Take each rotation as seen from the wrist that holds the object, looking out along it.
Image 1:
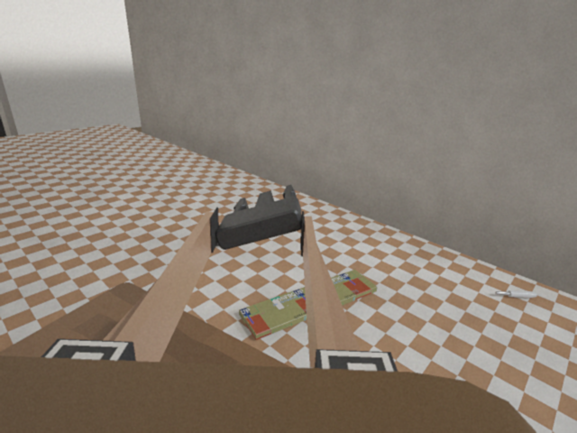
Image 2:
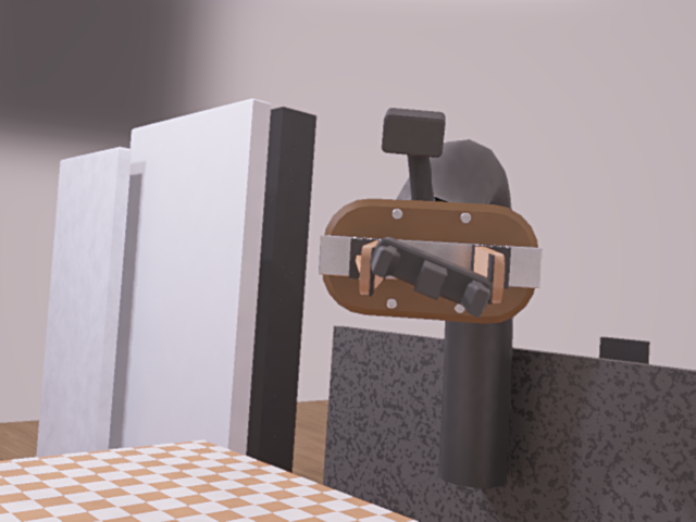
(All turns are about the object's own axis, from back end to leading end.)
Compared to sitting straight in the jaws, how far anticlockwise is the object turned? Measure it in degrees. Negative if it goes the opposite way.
19
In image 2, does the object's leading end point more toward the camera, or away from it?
toward
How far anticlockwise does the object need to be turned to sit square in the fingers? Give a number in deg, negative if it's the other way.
-19
